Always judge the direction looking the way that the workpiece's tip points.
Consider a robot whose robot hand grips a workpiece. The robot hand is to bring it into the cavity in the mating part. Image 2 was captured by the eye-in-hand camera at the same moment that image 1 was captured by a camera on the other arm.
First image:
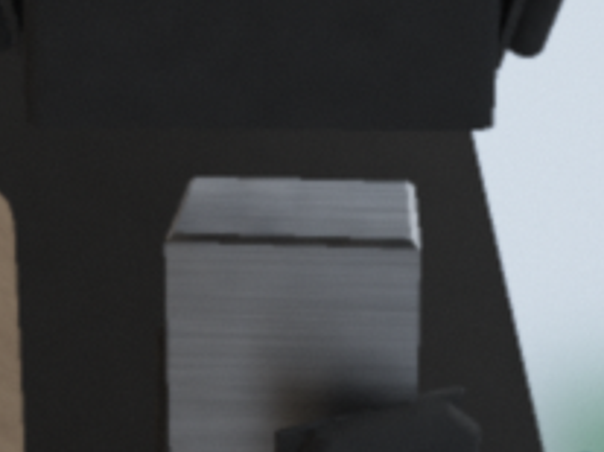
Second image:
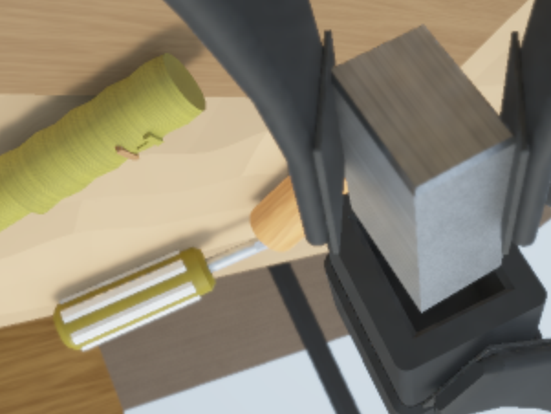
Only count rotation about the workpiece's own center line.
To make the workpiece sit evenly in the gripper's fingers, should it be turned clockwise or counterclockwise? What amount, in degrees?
Clockwise, 32 degrees
